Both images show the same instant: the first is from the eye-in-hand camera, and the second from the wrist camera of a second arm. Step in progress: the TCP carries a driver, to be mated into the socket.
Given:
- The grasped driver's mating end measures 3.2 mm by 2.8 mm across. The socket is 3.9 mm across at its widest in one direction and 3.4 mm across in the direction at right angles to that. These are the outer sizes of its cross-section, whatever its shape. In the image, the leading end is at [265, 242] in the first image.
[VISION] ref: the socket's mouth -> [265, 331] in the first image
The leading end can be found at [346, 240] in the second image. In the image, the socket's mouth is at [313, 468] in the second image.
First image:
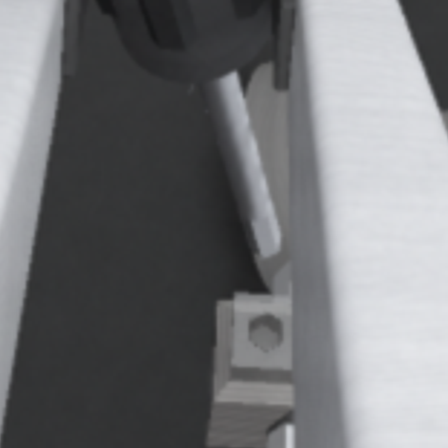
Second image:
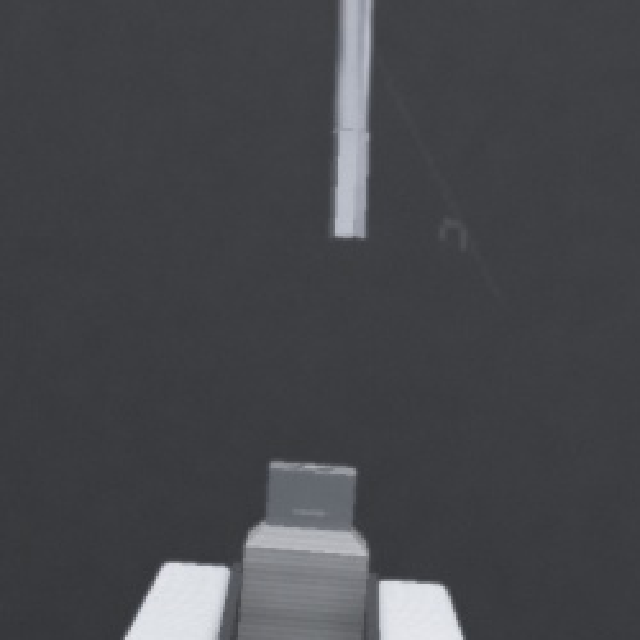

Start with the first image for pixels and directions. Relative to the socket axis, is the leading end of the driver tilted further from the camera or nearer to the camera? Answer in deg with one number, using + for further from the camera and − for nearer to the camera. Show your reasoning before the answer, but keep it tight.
Leading end at [265, 242]
30 mm back along its center line: [228, 115]
If it were straight, that would be at [291, 105]
The difference has a component of 21.1 px nearer to the camera
At about 11.21 px/mm, that's 21.1 / 11.21 = 1.9 mm
Its rear end leans asin(1.9 / 30) = 4° that way, so its leading end points further from the camera
Final answer: 4
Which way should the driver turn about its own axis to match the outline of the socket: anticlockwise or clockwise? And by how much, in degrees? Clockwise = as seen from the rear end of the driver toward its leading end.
10° anticlockwise
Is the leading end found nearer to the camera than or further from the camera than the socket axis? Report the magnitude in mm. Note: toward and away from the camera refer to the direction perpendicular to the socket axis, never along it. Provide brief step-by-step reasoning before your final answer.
The first image: leading end at [265, 242], socket at [265, 331]
The second image: leading end at [346, 240], socket at [313, 468]
Let g be the gap along the axis, d the offset away from the first image's camera, and s the offset to the right in the first image
s ≈ -1.7 mm
In the first image it looks 7.7 mm out along the axis: 0.33 g + 0.94 d + 0.01 s = 7.7
In the second image it looks 20.2 mm out along the axis: 1.0 g - 0.01 d - 0.08 s = 20.2
Solving: g = 20.1 mm, d = 1.2 mm
Final answer: 1.2 mm further
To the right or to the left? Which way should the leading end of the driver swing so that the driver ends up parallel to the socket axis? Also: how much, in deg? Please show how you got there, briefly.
Leading end at [265, 242]
30 mm back along its center line: [228, 115]
If it were straight, that would be at [291, 105]
The difference has a component of 59.6 px to the left
At about 11.88 px/mm, that's 59.6 / 11.88 = 5.0 mm
Its rear end leans asin(5.0 / 30) = 10° that way, so its leading end points to the right
Final answer: 10° left
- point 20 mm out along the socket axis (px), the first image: [280, 258]
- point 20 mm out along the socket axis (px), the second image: [330, 240]
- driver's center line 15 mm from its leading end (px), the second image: [352, 81]
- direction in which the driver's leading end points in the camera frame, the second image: [-0.04, 0.97, -0.23]
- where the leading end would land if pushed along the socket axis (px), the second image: [328, 468]
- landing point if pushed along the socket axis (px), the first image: [252, 316]
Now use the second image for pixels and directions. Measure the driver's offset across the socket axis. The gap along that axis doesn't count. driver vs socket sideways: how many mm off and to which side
1.4 mm, right
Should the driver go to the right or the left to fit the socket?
It should go to the left.
